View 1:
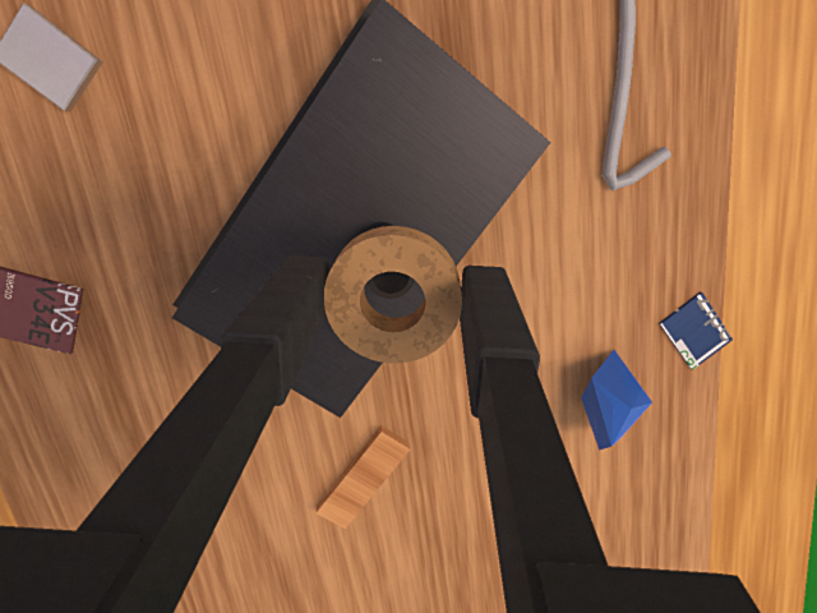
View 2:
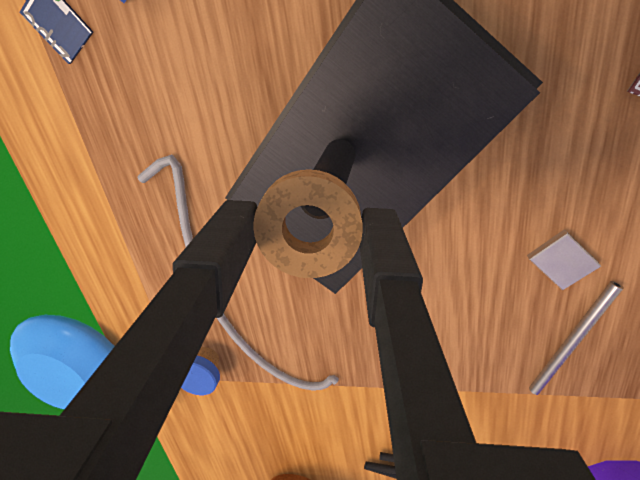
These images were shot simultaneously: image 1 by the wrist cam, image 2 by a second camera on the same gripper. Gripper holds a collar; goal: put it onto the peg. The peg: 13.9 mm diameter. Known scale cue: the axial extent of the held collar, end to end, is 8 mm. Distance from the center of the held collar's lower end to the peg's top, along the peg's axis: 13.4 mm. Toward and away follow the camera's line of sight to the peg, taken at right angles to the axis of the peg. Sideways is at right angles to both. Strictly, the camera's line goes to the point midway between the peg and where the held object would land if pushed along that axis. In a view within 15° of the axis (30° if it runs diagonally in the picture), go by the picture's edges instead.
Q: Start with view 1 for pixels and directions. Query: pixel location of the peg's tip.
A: [391, 275]
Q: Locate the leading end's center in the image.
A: [395, 289]
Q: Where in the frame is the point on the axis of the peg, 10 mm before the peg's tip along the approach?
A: [393, 285]
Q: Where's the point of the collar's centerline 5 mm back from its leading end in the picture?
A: [393, 297]
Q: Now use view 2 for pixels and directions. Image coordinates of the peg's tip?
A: [317, 202]
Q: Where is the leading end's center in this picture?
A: [309, 219]
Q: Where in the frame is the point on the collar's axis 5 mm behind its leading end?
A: [308, 225]
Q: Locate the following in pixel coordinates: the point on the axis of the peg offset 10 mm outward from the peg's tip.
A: [312, 215]
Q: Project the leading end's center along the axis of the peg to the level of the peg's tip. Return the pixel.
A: [317, 202]
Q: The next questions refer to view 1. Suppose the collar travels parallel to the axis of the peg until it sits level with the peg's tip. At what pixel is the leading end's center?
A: [391, 276]
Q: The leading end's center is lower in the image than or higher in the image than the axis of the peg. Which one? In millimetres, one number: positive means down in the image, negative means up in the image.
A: +0.2
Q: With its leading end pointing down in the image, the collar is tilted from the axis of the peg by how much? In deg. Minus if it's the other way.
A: -6
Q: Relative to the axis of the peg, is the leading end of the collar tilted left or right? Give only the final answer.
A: right
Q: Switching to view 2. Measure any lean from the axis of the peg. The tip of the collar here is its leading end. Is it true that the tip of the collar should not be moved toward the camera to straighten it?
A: No
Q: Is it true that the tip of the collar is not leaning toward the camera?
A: Yes
